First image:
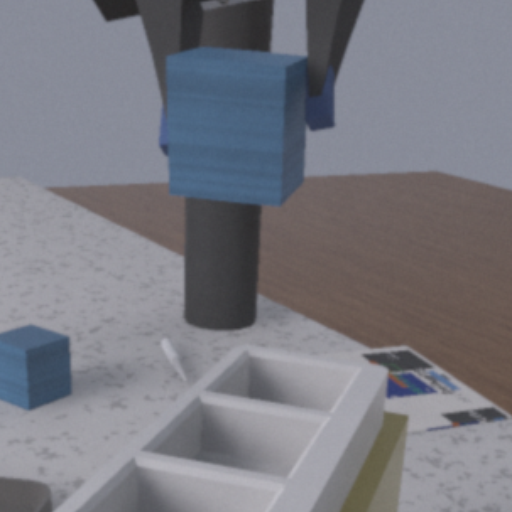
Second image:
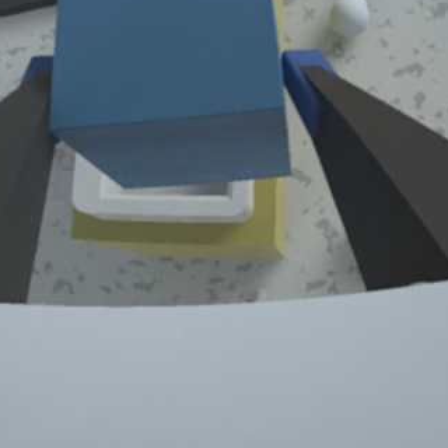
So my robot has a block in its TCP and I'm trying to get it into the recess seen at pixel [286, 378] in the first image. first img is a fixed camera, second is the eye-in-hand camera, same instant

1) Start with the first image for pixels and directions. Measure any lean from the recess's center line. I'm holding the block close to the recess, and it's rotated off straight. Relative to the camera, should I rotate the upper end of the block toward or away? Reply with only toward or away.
away
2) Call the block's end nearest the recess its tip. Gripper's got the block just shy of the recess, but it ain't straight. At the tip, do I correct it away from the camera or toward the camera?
Toward
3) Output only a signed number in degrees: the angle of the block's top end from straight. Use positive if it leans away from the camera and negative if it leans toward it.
-3
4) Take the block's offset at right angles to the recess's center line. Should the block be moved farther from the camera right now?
No
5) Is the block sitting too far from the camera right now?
Yes
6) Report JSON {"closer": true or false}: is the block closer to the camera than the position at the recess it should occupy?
{"closer": false}
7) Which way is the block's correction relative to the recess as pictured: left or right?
Right
